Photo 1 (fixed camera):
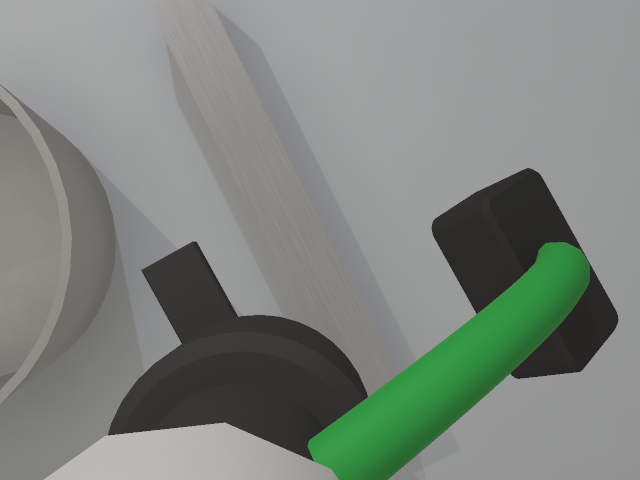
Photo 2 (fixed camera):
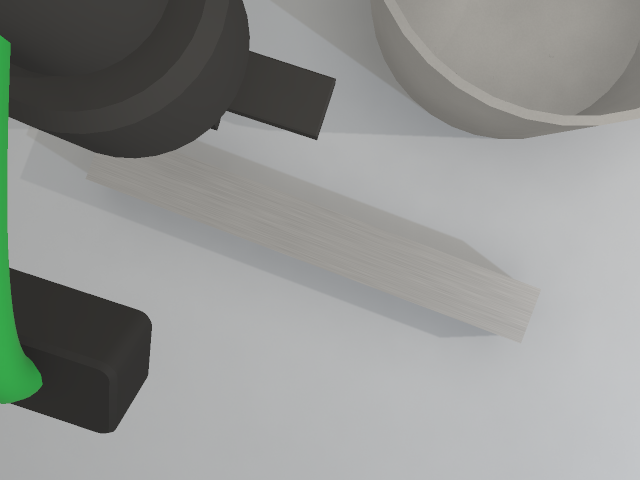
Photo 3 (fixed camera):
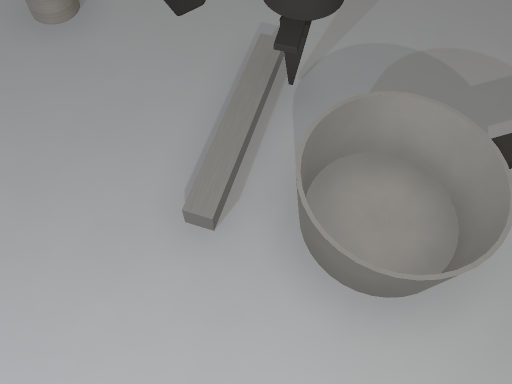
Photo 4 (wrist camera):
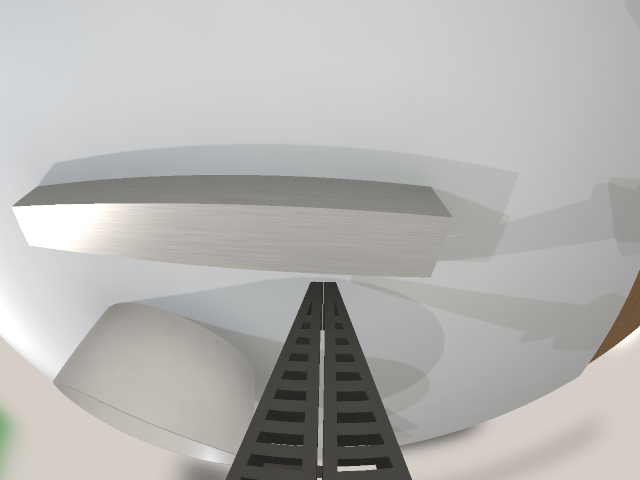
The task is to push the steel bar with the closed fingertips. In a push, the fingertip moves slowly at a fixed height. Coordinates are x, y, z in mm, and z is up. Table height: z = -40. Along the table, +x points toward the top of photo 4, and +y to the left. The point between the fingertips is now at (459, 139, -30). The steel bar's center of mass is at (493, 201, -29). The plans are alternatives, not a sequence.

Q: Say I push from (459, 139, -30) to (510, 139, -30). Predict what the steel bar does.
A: It slides, and turns counterclockwise by about 20° (seen from above).

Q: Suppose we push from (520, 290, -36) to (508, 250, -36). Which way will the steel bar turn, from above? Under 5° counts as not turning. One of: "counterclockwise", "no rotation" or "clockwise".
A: no rotation

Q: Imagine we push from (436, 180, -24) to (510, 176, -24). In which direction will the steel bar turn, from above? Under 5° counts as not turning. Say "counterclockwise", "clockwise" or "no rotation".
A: counterclockwise

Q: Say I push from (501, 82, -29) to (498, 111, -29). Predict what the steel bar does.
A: It slides along with almost no turn.

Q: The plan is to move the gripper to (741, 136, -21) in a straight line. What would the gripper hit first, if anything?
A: The steel bar

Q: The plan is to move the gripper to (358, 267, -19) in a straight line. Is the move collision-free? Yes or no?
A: No
